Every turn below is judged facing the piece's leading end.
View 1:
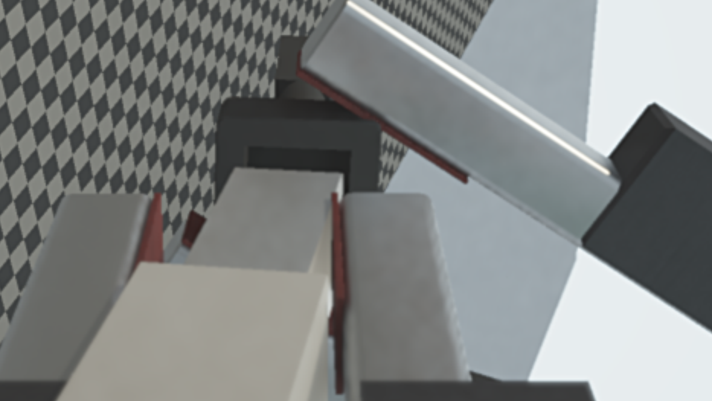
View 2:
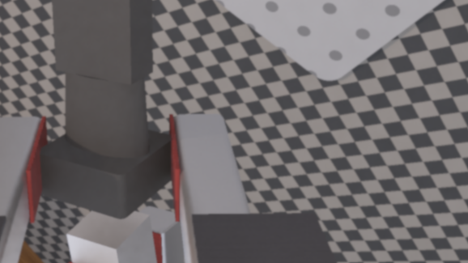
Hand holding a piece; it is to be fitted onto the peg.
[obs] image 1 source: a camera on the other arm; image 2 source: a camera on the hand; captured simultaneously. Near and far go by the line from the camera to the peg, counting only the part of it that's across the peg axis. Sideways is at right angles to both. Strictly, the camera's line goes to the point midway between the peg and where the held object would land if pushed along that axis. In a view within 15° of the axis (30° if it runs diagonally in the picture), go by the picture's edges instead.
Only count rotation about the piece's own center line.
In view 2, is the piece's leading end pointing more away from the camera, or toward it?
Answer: away
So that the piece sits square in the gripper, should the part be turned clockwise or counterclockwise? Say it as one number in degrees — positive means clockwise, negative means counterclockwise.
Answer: +31
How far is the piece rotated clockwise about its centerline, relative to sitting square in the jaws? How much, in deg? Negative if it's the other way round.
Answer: -31
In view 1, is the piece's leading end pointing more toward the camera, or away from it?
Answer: toward
